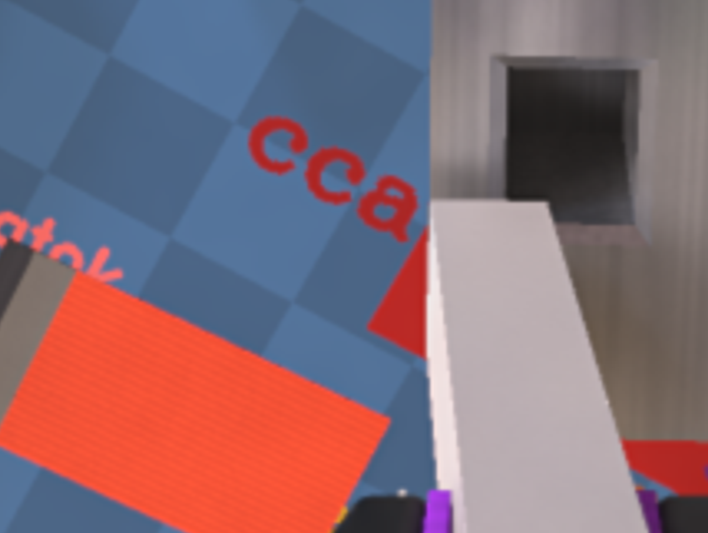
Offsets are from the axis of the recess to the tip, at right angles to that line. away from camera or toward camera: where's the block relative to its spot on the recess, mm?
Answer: away from camera, 11 mm
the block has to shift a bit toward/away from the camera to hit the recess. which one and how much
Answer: toward, 11 mm
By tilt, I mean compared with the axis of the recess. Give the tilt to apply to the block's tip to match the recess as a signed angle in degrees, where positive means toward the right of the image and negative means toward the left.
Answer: +5°
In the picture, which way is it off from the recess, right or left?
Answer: left
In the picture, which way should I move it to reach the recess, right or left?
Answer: right
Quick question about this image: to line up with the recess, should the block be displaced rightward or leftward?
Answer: It should be displaced rightward.
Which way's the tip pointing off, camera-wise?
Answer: Away from the camera.
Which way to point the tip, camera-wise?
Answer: Toward the camera.
